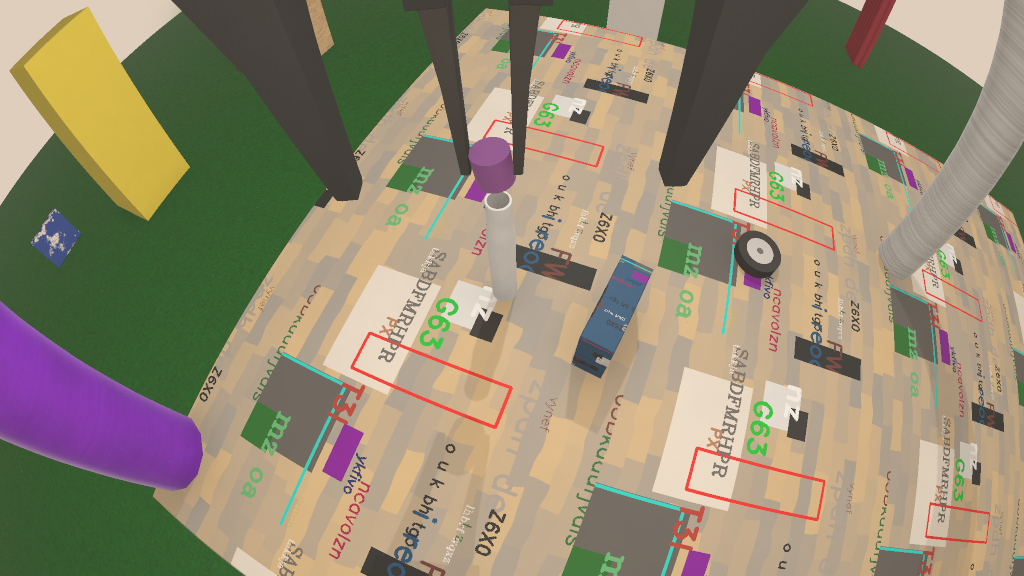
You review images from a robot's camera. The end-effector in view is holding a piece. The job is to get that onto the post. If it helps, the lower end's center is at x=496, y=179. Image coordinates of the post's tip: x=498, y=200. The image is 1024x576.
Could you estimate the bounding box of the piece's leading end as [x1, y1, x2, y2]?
[476, 165, 515, 194]
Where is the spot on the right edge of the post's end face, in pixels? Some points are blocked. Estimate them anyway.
x=512, y=199
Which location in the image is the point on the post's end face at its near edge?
x=498, y=210
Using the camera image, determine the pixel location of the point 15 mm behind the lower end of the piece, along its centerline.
x=491, y=160
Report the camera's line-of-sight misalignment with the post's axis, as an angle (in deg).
40
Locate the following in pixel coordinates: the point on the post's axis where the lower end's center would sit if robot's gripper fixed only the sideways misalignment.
x=495, y=168
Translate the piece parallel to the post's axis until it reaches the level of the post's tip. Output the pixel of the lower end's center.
x=498, y=210
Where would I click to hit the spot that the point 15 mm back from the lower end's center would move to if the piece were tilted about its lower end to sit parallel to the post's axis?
x=494, y=160
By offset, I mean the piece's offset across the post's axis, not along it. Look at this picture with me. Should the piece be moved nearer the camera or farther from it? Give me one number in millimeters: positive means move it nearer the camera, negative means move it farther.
-8.8 mm
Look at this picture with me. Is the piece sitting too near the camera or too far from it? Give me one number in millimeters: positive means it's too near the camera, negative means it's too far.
+8.8 mm
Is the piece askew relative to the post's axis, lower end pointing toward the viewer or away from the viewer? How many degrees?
1° toward
